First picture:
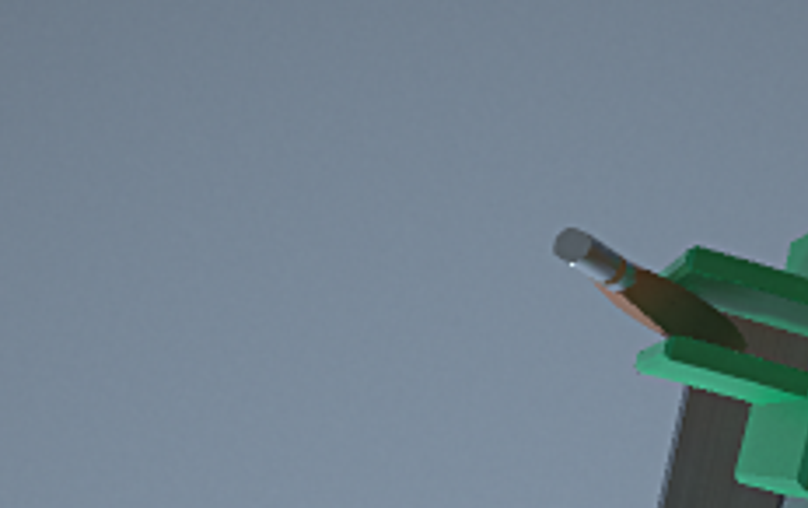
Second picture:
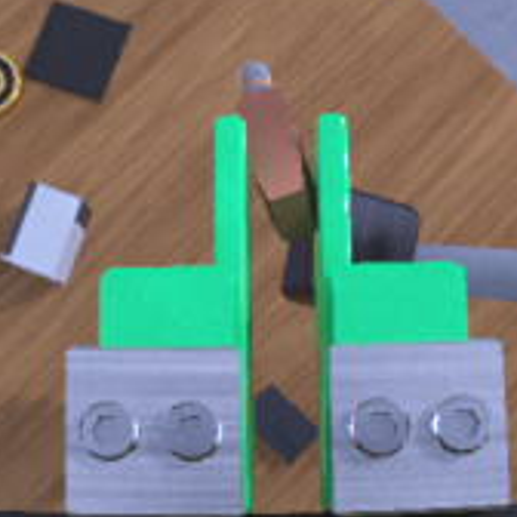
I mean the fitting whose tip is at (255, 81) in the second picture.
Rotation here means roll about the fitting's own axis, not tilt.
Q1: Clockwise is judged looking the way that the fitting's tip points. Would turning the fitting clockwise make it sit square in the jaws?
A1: Yes

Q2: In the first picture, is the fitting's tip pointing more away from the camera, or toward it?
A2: Toward
